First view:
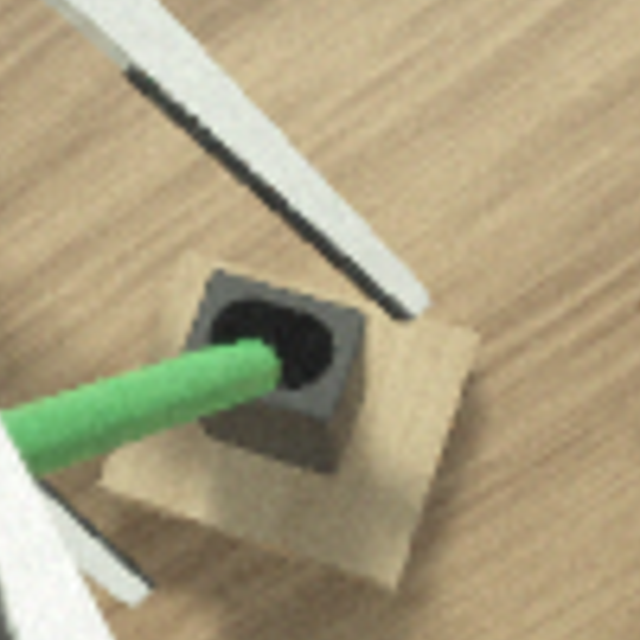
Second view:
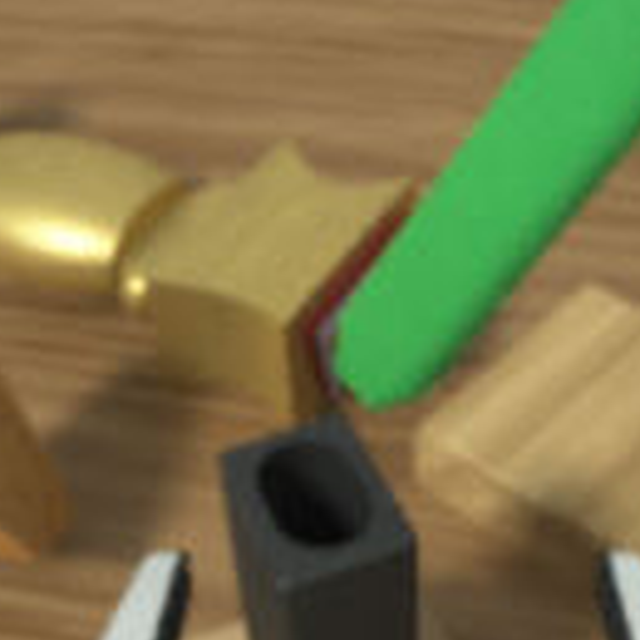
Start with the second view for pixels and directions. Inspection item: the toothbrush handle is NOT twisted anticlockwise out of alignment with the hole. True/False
False
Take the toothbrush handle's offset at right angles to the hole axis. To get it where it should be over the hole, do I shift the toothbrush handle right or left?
left
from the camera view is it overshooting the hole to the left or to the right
to the right
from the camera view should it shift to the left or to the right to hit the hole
to the left
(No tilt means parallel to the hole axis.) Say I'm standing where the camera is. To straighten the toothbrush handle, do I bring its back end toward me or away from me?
Away
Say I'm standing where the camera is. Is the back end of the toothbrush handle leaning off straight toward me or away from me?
Toward
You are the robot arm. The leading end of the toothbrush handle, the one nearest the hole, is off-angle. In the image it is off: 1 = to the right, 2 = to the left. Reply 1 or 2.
2
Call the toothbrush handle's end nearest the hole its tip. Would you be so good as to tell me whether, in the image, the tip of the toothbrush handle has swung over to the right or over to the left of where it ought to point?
It has swung 29° over to the left.
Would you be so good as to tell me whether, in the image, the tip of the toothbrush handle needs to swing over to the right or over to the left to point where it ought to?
It needs to swing 29° over to the right.
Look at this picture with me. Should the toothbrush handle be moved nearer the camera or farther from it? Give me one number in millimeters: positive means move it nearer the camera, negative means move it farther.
+1.6 mm
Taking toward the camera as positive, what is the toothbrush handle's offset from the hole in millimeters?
-1.6 mm
